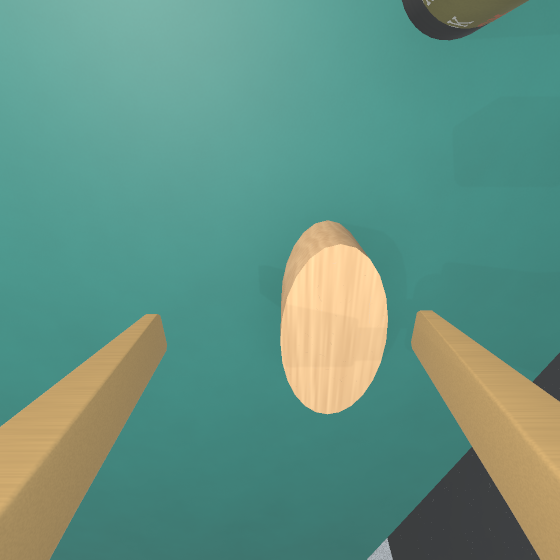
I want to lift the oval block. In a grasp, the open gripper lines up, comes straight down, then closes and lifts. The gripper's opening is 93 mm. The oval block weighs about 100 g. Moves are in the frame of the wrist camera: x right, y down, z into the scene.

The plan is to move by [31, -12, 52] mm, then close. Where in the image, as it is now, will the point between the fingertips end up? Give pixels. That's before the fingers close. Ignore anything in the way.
[341, 291]

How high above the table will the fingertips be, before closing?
17 mm

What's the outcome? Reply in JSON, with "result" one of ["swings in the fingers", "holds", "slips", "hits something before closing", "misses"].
{"result": "holds"}
